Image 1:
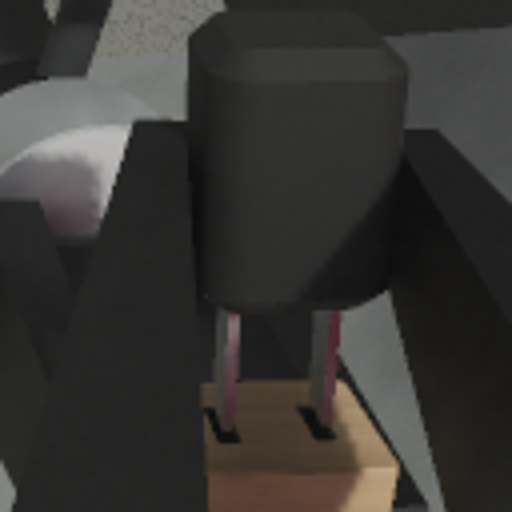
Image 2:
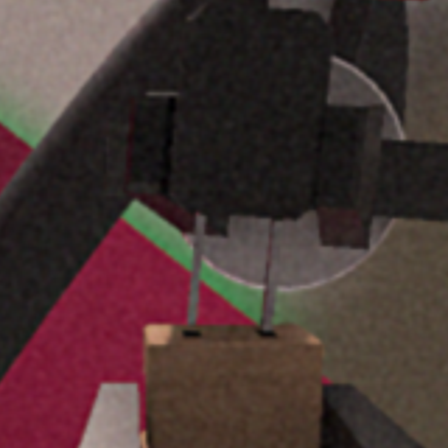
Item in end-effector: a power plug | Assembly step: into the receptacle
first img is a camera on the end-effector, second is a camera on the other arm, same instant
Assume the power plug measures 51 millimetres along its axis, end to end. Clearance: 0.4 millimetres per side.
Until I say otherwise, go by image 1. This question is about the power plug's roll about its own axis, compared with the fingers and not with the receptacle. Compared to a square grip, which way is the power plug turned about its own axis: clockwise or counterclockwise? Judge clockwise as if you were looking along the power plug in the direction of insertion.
Counterclockwise
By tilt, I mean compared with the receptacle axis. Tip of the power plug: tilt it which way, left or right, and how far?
4° to the left
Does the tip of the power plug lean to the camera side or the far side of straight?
It leans to the far side, by 2°.
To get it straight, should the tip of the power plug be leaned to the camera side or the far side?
Lean it 2° to the camera side.
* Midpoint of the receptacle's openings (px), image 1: [269, 423]
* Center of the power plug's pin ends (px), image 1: [271, 415]
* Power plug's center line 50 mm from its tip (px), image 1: [296, 40]
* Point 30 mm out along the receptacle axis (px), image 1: [303, 206]
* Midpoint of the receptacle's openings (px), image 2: [228, 333]
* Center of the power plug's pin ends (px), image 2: [228, 326]
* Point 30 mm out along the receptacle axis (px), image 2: [230, 155]
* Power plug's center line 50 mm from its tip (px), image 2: [257, 24]
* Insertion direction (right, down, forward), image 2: [0.01, 0.99, 0.14]
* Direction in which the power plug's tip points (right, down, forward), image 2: [-0.08, 0.99, 0.13]
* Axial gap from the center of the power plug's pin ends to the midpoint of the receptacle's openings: 1 mm
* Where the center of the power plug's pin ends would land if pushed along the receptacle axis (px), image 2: [228, 333]
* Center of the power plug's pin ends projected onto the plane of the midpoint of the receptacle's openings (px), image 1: [270, 424]
